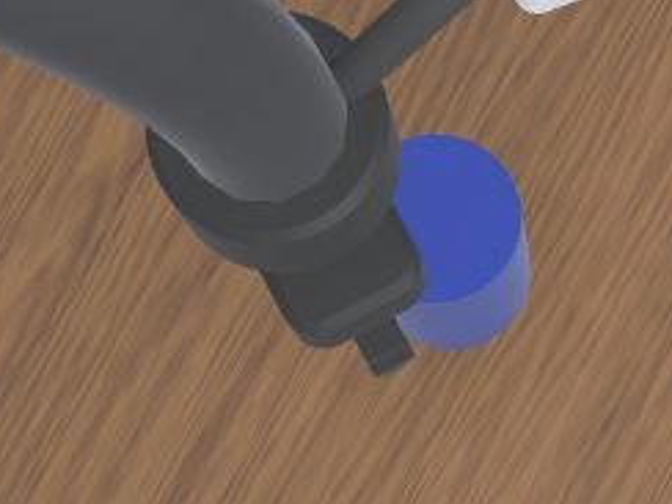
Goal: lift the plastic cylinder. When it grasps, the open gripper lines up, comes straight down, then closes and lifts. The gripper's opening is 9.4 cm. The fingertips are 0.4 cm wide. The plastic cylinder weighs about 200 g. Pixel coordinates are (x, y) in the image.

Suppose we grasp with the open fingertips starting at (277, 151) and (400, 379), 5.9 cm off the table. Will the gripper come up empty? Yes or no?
Yes
